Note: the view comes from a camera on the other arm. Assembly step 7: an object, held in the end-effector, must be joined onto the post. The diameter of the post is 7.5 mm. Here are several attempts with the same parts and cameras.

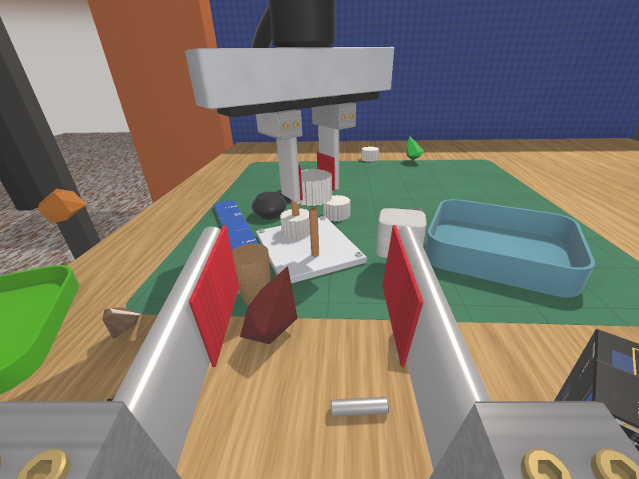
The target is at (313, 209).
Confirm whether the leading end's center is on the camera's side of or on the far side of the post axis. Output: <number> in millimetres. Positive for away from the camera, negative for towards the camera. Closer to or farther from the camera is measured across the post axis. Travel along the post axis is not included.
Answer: 0
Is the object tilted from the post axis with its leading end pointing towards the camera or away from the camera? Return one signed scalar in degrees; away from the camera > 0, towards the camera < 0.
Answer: 0
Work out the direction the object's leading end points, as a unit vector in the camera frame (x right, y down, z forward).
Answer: [0.03, 0.87, 0.50]

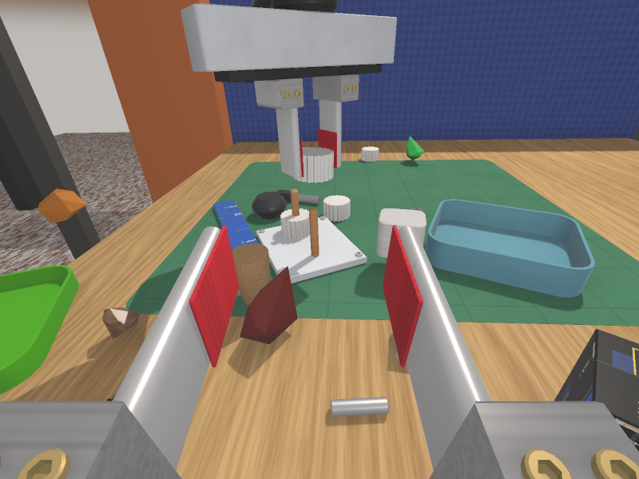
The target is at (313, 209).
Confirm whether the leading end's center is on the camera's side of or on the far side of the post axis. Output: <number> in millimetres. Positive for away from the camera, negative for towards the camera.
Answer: 0
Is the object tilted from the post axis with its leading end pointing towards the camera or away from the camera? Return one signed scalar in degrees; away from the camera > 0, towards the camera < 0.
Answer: -2
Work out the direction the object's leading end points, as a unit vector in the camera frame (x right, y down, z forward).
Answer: [-0.01, 0.88, 0.47]

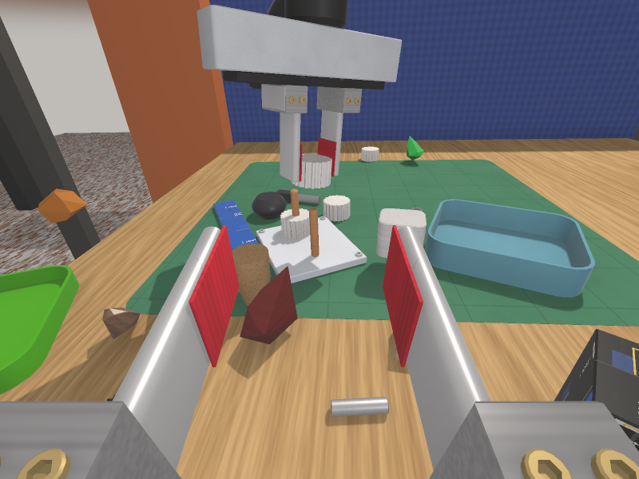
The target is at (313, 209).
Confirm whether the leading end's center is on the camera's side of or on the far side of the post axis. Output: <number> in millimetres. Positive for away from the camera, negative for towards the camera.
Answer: 3
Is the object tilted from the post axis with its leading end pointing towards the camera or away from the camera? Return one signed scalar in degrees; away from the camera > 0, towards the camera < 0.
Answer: -3
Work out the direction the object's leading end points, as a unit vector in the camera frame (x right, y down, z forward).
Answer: [-0.05, 0.89, 0.45]

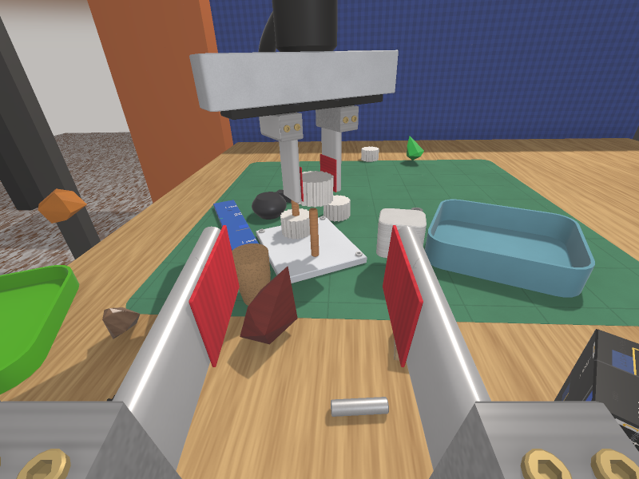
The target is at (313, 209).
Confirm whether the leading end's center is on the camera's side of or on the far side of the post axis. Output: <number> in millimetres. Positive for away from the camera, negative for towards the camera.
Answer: 2
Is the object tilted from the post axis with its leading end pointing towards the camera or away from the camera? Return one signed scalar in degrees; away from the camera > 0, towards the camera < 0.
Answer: -1
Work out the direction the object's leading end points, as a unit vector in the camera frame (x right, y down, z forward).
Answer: [0.00, 0.87, 0.48]

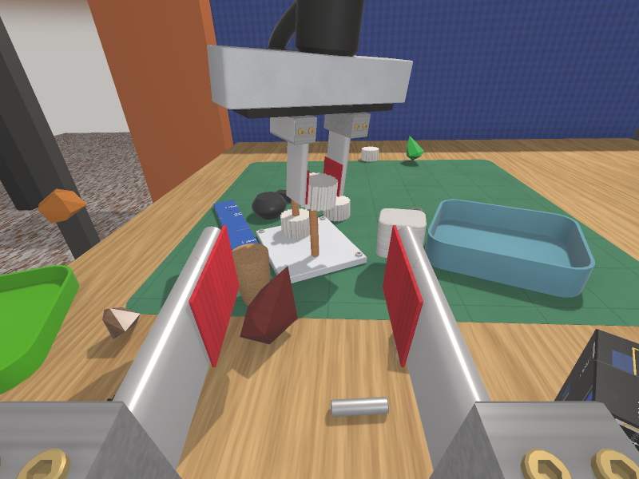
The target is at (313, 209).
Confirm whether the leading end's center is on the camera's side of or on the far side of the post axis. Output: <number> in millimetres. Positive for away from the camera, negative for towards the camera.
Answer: -1
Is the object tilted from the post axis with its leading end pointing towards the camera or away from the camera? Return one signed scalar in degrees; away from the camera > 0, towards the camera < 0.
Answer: 2
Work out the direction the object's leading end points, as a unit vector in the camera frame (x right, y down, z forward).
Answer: [-0.08, 0.84, 0.53]

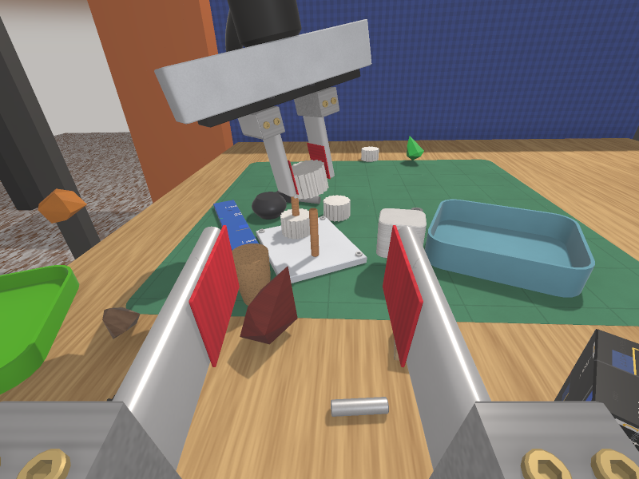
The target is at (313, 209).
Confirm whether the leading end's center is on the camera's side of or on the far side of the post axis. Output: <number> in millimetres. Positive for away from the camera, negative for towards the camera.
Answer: 3
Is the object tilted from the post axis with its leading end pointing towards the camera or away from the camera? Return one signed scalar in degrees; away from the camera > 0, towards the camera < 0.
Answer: 3
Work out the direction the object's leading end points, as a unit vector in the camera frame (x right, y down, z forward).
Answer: [0.20, 0.82, 0.54]

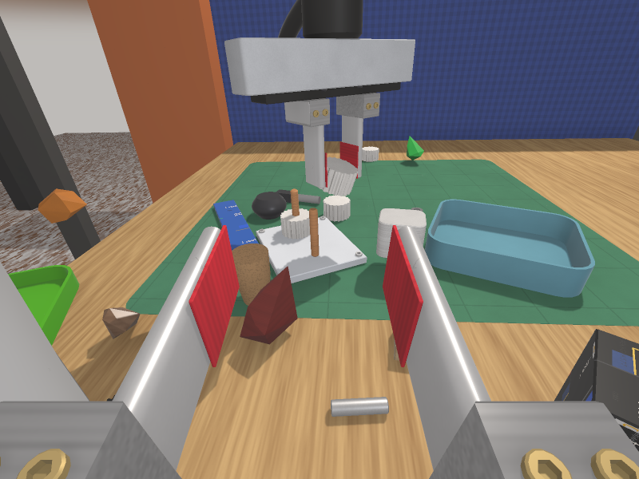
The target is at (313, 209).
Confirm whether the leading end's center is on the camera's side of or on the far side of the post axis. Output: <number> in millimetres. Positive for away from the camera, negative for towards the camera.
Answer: 14
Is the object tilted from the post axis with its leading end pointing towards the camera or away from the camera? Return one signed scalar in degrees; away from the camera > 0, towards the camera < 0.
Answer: 5
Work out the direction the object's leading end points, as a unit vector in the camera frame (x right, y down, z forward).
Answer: [-0.26, 0.79, 0.56]

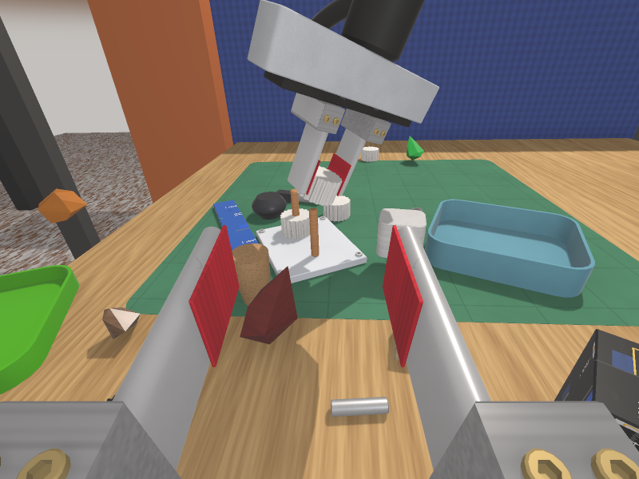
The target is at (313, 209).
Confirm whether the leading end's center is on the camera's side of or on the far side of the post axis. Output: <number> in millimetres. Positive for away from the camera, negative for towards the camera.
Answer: -4
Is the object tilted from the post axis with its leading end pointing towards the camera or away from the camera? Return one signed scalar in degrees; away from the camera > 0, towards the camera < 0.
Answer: 1
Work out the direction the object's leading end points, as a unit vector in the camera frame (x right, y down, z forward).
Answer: [-0.35, 0.81, 0.48]
